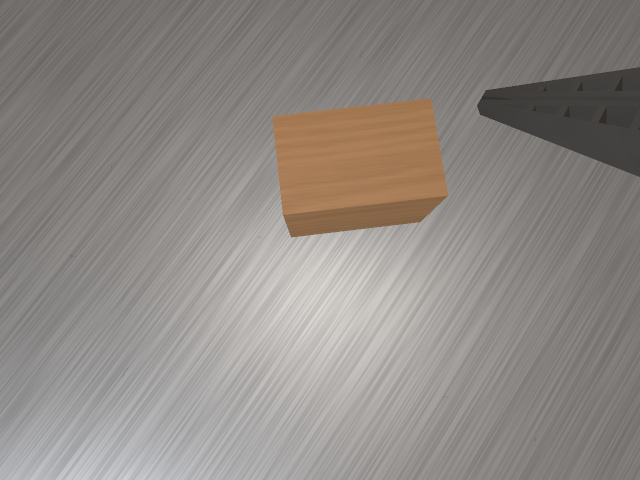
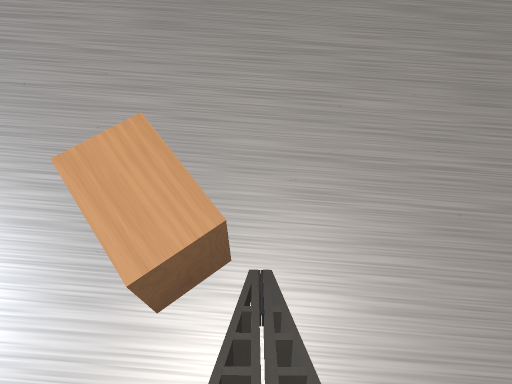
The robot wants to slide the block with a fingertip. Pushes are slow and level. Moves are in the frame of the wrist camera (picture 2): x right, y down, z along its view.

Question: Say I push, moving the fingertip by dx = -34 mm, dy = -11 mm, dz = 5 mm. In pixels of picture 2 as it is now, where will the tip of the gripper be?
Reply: [164, 243]

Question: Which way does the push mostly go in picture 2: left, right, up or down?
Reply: left

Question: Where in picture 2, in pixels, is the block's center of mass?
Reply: [149, 214]

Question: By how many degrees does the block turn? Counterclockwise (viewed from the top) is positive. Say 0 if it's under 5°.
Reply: -10
